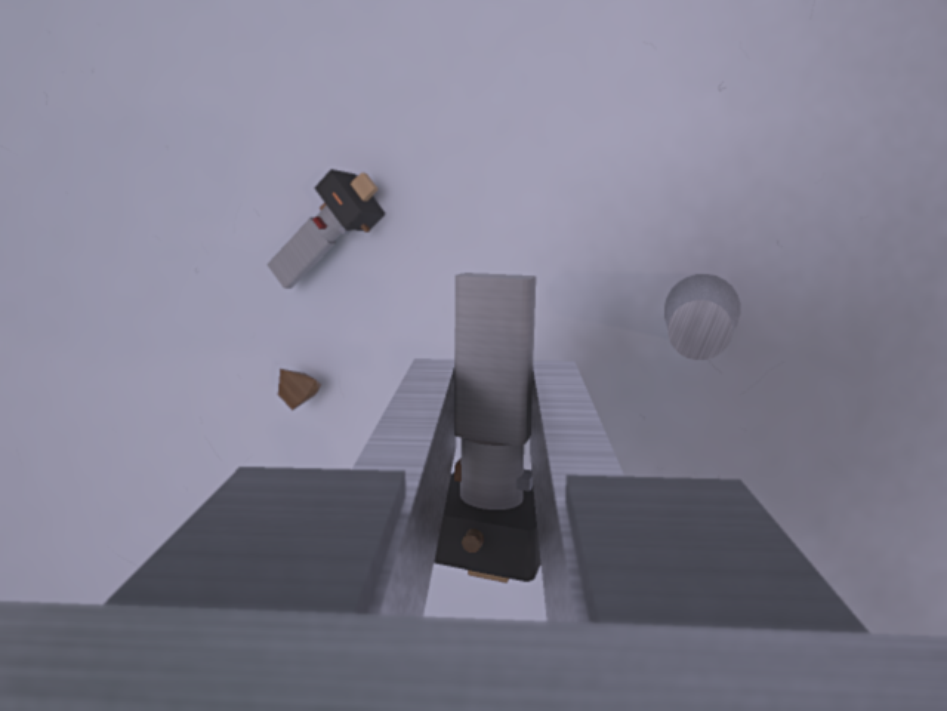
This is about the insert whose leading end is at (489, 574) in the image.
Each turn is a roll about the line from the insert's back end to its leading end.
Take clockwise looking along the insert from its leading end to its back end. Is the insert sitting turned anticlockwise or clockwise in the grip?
Anticlockwise
